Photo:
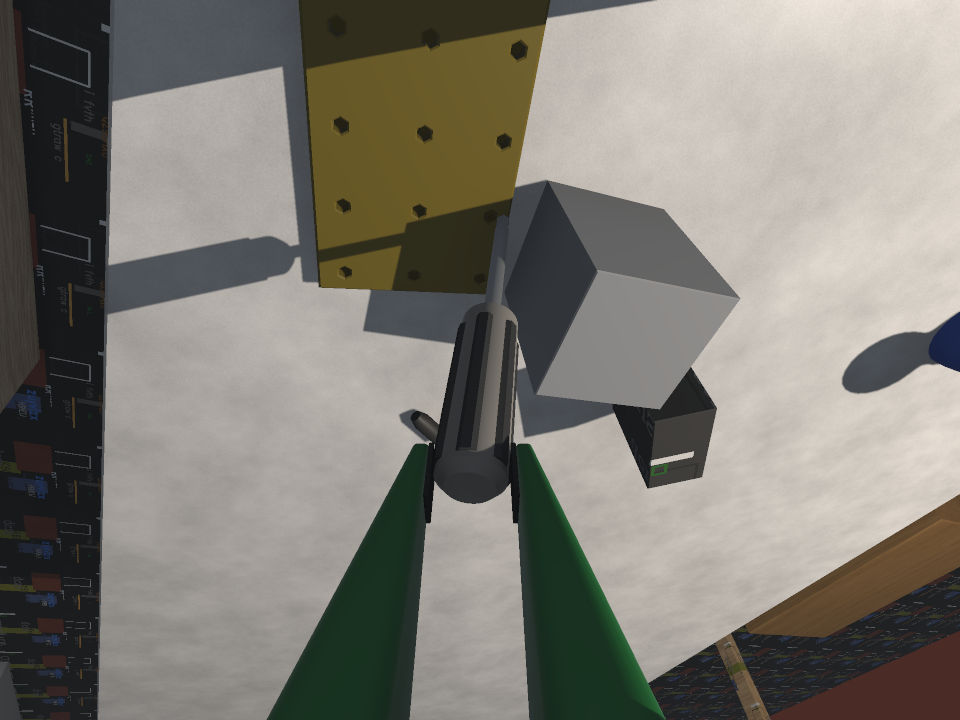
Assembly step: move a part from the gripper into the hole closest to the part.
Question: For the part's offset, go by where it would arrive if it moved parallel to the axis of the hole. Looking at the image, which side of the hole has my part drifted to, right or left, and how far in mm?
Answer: Right, 5.1 mm
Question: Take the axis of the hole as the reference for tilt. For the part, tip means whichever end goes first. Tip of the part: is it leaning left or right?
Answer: Right.
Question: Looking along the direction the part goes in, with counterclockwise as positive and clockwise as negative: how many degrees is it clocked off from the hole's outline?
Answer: 8°
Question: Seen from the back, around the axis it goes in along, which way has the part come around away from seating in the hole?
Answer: Counterclockwise
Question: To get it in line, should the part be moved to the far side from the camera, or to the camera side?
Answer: To the camera side, 2.7 mm.
